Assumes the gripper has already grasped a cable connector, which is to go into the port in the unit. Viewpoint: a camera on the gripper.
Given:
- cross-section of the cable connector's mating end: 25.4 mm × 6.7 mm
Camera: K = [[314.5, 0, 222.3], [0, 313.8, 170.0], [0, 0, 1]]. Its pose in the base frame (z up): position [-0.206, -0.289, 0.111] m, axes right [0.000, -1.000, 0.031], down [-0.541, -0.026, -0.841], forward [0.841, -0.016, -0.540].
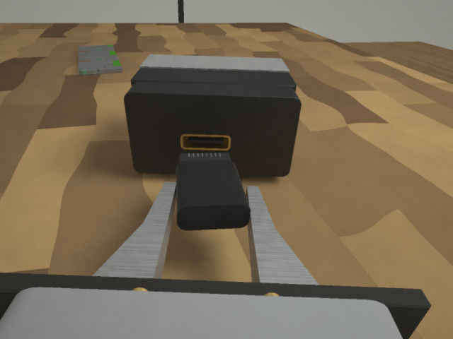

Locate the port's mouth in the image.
(205, 142)

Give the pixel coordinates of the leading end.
(204, 158)

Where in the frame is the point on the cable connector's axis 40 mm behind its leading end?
(212, 206)

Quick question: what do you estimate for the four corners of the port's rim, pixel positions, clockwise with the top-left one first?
(182, 135), (228, 137), (228, 148), (182, 147)

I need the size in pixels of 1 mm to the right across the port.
1.8

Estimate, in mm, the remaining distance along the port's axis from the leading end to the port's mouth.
23 mm

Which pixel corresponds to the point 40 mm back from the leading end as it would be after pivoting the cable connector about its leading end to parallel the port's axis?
(198, 209)

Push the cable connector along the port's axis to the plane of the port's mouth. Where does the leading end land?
(206, 138)

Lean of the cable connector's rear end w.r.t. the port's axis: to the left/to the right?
Right

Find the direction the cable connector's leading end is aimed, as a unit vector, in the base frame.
[0.99, 0.13, -0.04]

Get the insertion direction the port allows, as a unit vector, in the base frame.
[1.00, 0.00, 0.00]

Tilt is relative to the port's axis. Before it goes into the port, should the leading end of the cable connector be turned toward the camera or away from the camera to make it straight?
toward

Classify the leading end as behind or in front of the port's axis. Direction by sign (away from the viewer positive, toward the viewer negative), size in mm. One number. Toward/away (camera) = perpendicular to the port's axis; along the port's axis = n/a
-3

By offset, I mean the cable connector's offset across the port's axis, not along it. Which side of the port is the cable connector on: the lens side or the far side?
the lens side

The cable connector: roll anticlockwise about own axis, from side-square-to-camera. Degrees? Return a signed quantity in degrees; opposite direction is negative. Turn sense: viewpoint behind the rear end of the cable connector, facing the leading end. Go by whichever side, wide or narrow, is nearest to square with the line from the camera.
-10

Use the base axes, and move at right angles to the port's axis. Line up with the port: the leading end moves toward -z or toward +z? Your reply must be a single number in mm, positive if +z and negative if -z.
-3

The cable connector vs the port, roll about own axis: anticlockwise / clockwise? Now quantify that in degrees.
Clockwise, 2°
